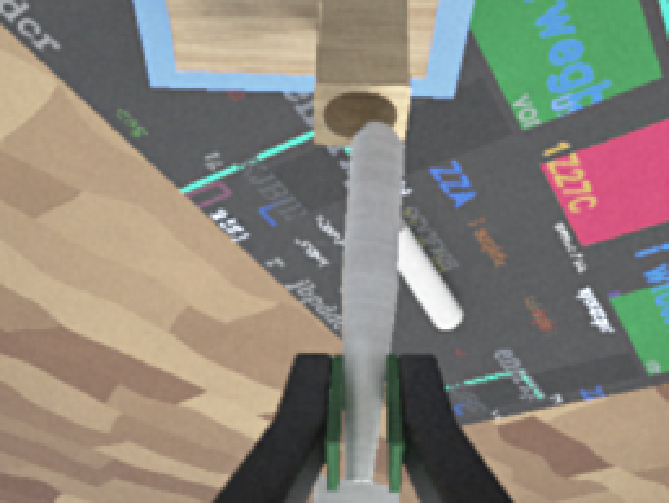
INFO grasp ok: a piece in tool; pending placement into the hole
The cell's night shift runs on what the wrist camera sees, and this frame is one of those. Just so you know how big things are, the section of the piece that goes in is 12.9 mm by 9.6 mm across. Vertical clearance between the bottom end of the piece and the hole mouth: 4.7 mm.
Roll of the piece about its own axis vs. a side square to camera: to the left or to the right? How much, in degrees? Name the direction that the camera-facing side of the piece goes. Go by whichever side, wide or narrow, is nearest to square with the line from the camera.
Right, 25.8°
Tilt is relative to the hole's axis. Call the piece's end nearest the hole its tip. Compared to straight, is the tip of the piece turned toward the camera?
Yes
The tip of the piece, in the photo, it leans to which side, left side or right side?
right
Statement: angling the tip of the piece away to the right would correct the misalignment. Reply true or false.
false
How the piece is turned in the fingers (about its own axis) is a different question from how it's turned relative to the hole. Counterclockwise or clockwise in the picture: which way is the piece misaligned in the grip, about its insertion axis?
clockwise
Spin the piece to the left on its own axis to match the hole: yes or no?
Yes
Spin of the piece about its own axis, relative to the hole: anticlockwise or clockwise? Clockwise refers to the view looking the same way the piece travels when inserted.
Clockwise
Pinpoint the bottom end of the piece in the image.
(378,130)
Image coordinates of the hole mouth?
(360,116)
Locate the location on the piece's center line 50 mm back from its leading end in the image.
(367,320)
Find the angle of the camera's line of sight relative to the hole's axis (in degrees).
42.2°
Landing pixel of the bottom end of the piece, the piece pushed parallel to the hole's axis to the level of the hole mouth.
(378,116)
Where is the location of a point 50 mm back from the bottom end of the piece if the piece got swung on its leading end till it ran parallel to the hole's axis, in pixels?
(379,298)
